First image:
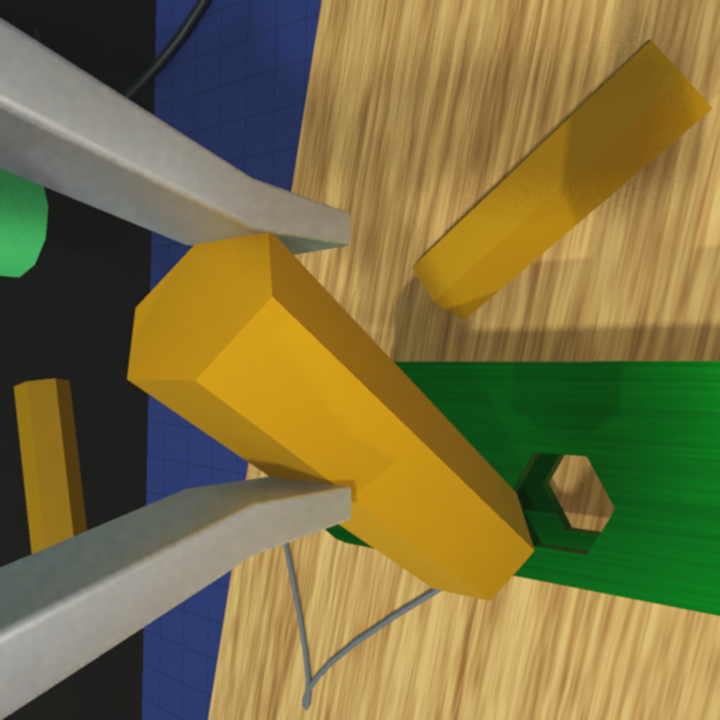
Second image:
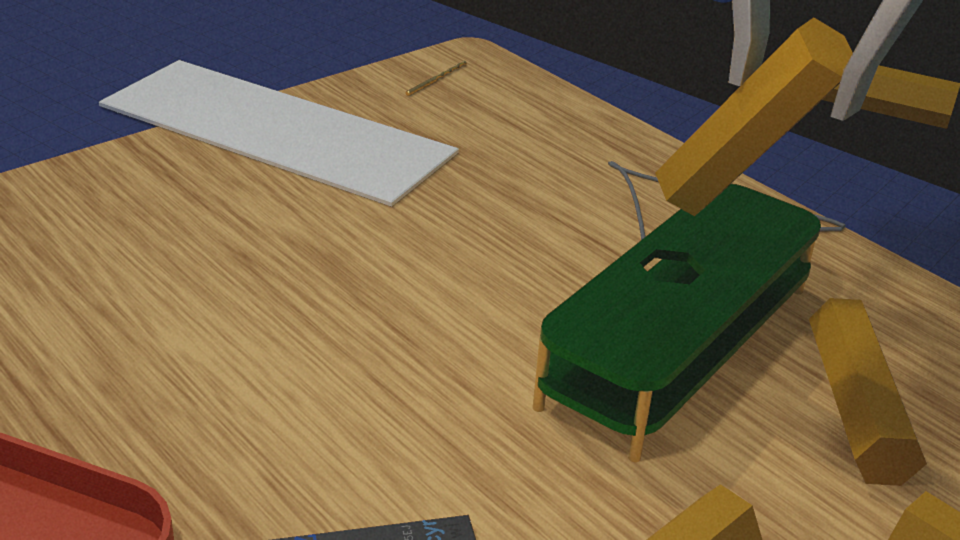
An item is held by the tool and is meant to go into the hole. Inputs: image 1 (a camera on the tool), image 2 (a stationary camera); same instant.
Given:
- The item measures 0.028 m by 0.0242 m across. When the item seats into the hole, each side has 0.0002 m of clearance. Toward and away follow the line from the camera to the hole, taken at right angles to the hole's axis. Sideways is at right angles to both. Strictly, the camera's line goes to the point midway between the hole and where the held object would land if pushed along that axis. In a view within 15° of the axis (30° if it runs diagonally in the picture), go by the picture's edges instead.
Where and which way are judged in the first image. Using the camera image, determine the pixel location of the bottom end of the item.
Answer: (475, 540)

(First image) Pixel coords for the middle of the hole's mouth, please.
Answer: (559, 502)

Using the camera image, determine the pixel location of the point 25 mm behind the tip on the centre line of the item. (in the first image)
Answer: (423, 496)

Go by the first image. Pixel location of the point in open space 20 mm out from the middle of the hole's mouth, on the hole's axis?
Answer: (525, 515)

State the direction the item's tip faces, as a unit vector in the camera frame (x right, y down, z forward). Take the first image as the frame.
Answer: [0.52, 0.52, 0.67]

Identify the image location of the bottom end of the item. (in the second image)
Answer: (682, 187)

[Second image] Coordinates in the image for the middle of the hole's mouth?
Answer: (672, 266)

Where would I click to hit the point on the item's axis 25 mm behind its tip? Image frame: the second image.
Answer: (718, 153)

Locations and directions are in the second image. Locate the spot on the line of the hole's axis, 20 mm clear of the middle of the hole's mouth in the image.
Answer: (679, 227)

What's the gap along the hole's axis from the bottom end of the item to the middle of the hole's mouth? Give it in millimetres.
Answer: 35.4 mm

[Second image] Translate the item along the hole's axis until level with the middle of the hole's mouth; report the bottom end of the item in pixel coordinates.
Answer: (671, 258)

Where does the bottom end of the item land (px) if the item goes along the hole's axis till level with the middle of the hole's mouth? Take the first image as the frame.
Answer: (540, 514)

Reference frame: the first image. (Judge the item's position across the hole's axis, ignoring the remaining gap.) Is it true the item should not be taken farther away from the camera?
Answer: Yes

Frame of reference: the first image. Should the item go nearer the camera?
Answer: Yes

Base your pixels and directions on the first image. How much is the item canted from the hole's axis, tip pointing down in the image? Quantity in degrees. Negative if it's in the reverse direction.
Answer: 28
